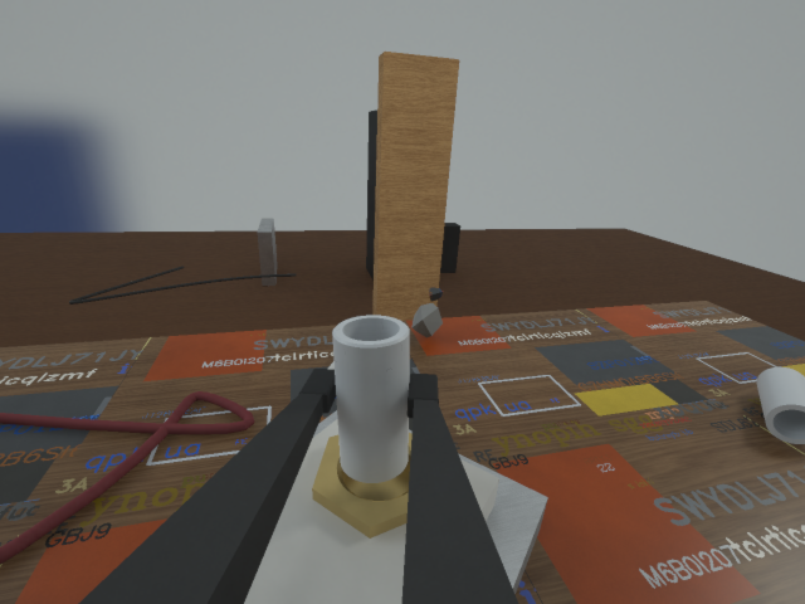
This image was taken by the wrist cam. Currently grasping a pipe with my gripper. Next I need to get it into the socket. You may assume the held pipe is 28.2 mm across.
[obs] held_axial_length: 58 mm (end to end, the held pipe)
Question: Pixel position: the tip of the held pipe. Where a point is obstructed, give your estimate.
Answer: (374, 457)
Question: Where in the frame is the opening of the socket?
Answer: (379, 465)
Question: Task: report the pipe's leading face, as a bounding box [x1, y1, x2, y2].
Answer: [340, 435, 407, 483]
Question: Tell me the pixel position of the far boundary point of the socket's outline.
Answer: (380, 439)
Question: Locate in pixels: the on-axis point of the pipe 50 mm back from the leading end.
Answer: (371, 349)
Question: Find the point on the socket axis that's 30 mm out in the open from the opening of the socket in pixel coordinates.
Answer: (381, 407)
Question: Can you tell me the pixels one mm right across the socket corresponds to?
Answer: 2.4
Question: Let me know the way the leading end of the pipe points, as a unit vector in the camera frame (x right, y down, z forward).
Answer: [0.00, 0.94, 0.34]
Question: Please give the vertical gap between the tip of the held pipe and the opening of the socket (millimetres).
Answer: 4.3 mm
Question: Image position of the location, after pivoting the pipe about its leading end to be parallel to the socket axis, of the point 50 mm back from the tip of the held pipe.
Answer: (377, 352)
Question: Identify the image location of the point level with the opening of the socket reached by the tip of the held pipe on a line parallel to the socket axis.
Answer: (374, 465)
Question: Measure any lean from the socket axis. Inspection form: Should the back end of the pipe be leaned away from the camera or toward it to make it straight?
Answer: The back end should be leaned 2.9° toward the camera.
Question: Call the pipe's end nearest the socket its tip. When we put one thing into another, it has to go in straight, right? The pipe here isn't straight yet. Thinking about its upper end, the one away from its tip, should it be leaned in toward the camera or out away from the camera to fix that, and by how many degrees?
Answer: In toward the camera, 2.9 degrees.
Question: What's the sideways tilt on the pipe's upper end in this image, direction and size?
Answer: Left, 2.6°
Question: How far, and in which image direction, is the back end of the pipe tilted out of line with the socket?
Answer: 2.6° to the left
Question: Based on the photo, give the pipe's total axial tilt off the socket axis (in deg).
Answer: 3.9 degrees
